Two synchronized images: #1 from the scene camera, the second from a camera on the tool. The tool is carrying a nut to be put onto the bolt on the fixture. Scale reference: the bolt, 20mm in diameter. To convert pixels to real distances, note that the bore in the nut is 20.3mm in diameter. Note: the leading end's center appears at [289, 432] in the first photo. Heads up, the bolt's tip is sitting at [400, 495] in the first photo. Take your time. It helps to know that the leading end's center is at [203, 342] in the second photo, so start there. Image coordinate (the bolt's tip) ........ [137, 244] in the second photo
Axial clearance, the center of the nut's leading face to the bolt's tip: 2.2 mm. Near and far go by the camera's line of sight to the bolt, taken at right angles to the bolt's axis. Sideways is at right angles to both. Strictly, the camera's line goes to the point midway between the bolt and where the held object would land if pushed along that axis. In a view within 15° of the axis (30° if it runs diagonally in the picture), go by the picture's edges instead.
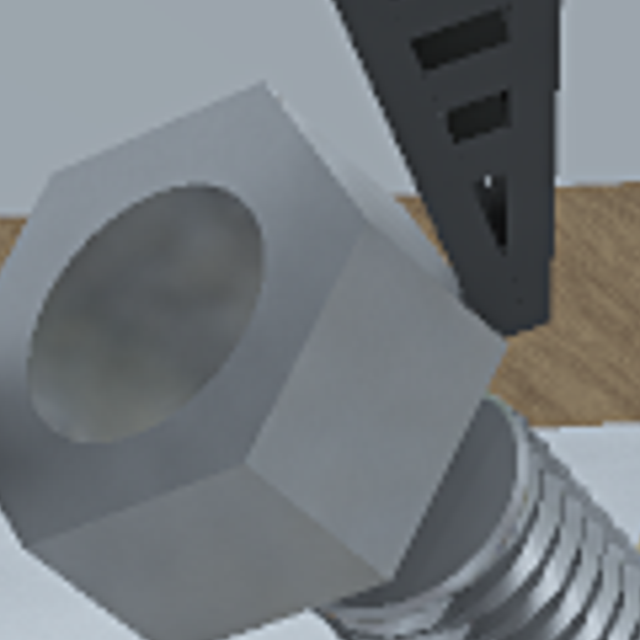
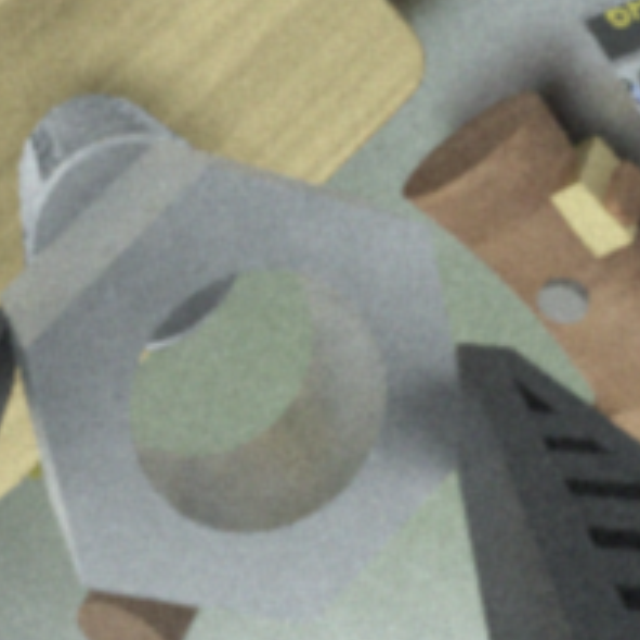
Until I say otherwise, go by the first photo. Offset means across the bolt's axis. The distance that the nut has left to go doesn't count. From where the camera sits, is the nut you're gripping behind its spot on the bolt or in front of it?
Behind

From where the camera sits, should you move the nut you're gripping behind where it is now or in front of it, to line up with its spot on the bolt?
In front

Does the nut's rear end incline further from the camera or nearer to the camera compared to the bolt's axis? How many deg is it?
further, 3°

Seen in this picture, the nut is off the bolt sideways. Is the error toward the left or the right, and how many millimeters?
Toward the left, 2.7 mm

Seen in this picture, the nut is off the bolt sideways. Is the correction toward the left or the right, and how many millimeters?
Toward the right, 2.7 mm

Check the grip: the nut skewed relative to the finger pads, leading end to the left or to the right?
right

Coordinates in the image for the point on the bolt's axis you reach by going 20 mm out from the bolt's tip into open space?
[258, 340]

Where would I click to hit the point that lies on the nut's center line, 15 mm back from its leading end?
[161, 327]

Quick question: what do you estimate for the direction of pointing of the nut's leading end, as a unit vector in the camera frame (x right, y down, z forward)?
[0.65, 0.45, 0.61]

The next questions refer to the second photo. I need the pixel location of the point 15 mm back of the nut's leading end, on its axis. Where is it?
[253, 394]

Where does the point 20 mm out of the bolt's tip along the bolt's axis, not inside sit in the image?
[163, 292]

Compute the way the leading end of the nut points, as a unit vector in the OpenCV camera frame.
[-0.29, -0.09, 0.95]

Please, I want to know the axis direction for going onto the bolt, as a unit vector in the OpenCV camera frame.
[-0.18, -0.08, 0.98]

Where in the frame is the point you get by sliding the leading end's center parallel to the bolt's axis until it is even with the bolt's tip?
[200, 336]

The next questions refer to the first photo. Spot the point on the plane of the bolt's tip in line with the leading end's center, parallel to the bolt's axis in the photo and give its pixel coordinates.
[304, 448]
